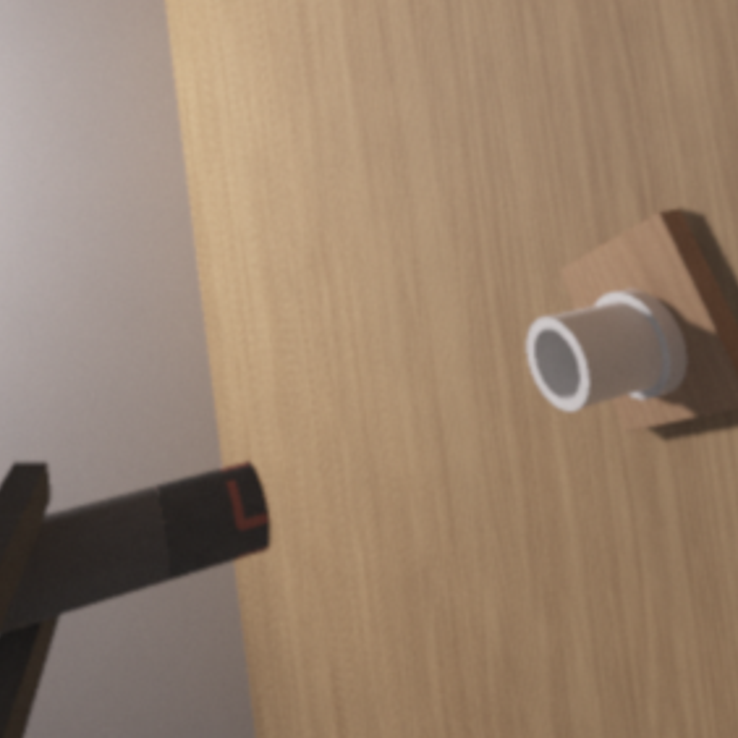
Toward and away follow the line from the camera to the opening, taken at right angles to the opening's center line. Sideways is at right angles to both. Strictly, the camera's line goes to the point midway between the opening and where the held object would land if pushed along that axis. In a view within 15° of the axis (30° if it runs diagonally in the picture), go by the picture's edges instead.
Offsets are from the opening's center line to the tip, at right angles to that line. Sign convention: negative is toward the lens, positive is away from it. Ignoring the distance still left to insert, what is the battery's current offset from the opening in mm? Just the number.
-11
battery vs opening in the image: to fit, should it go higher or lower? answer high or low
high
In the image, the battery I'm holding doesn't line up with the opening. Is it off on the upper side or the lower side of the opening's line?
lower
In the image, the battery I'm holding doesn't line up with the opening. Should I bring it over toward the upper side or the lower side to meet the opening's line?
upper
